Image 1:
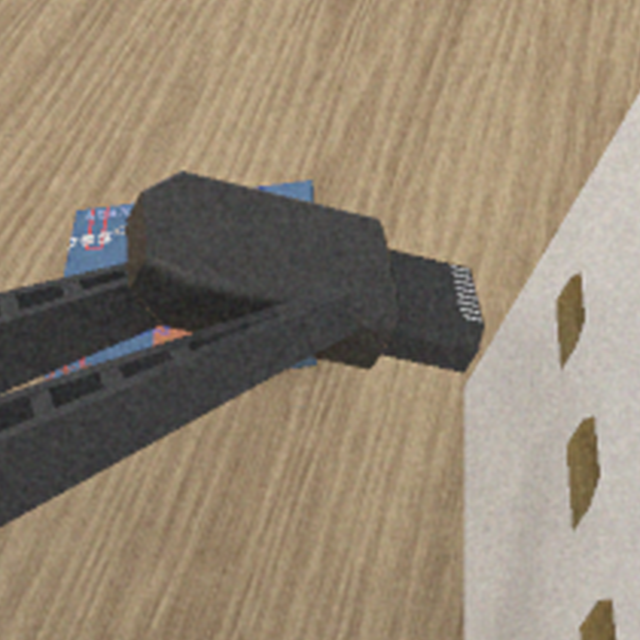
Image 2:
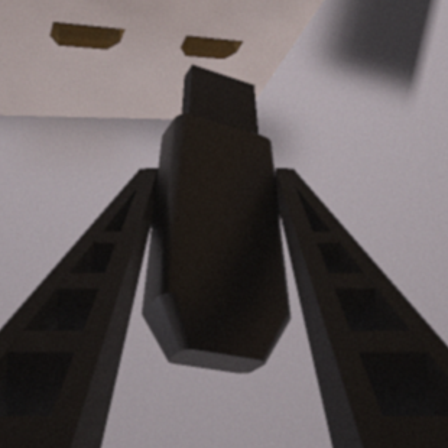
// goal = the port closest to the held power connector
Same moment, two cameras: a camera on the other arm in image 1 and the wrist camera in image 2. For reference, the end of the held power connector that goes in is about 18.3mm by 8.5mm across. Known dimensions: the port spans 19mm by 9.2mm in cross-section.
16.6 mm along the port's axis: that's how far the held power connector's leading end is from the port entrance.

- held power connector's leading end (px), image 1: [466, 314]
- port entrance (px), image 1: [570, 315]
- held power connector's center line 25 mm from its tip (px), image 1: [326, 282]
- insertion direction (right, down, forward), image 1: [0.91, 0.37, 0.18]
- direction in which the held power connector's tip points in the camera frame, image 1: [0.90, 0.25, 0.37]
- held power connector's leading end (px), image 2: [216, 83]
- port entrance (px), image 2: [210, 48]
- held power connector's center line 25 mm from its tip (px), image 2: [216, 173]
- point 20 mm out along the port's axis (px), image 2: [225, 105]
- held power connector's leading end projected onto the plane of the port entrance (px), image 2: [204, 36]
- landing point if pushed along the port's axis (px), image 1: [558, 349]
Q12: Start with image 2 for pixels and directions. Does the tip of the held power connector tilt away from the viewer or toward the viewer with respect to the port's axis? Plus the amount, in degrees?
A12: 7 deg away
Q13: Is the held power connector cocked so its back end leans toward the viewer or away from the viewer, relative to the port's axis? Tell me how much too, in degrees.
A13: 7 deg toward
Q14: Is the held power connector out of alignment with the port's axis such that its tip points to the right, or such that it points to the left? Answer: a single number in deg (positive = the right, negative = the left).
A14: +11
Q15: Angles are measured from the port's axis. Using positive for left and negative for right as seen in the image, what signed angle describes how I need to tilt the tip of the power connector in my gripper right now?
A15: 11°
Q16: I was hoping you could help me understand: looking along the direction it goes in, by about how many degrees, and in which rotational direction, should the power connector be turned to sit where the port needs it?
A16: 5° counterclockwise
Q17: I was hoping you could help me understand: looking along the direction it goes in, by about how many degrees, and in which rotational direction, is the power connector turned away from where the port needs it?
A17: 5° clockwise
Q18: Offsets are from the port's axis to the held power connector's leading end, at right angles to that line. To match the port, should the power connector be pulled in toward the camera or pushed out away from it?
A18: Pushed out
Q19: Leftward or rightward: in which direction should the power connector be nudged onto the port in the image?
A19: Rightward
